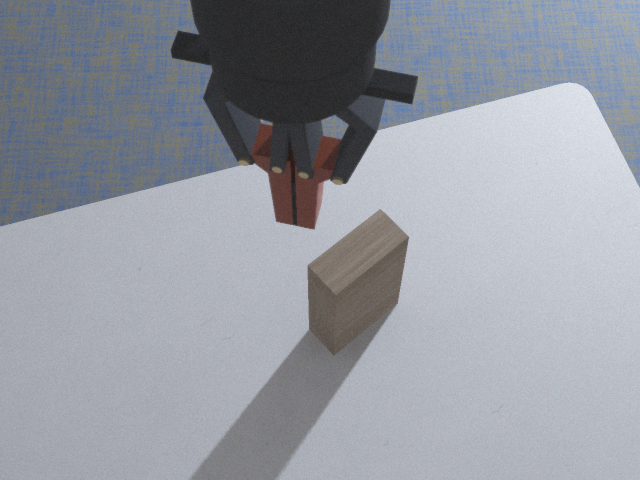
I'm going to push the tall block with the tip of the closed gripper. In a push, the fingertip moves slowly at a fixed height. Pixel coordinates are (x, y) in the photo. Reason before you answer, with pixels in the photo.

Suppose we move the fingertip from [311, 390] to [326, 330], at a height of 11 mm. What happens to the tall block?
Center of mass: [356, 285]
Looking along the push, its line passes 13 mm left of the center of mass.
Pushing on the left turns it clockwise.
Answer: It slides, and turns clockwise by about 10° (seen from above).
